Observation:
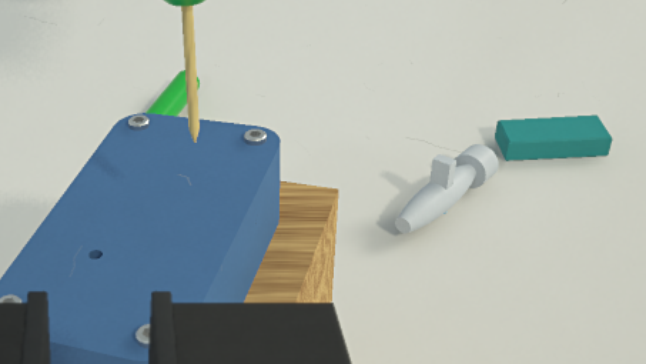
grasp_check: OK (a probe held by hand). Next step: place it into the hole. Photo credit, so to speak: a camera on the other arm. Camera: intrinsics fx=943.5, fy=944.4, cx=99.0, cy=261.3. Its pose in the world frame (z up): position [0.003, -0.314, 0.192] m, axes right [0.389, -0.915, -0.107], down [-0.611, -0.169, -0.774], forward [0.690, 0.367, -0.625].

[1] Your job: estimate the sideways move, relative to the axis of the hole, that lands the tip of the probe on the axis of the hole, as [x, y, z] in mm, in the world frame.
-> [-6.2, 18.4, 0.0]

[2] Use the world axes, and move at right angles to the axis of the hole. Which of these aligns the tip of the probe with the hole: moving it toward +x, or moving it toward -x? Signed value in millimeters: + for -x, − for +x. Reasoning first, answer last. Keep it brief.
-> Move to the right ≈ -19.3 mm, along [0.41, -0.91, 0.00]
Move further from the camera ≈ 1.8 mm, along [0.91, 0.41, 0.00]
x: -19.3 × 0.41 + 1.8 × 0.91 = -6.3 mm
So: 6.3

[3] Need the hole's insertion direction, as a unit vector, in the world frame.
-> [0.00, 0.00, -1.00]

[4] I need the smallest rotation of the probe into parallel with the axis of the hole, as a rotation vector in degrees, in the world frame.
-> [1, -1, 0]

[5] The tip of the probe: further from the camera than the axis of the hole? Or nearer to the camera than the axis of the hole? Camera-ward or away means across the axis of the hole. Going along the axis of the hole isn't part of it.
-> nearer

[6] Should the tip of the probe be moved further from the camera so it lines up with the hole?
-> yes

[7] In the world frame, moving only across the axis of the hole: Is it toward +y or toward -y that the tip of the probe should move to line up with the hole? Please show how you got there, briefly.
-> Move to the right ≈ -19.3 mm, along [0.41, -0.91, 0.00]
Move further from the camera ≈ 1.8 mm, along [0.91, 0.41, 0.00]
y: -19.3 × -0.91 + 1.8 × 0.41 = 18.3 mm
So: +y

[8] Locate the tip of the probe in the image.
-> [194, 142]

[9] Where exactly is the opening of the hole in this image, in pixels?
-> [95, 254]

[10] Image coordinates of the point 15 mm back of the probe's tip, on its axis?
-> [190, 60]

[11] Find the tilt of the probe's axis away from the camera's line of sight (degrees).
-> 59

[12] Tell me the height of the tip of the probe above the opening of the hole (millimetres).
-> 23.2

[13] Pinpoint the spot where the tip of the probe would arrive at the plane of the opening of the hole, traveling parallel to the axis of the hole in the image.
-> [200, 250]
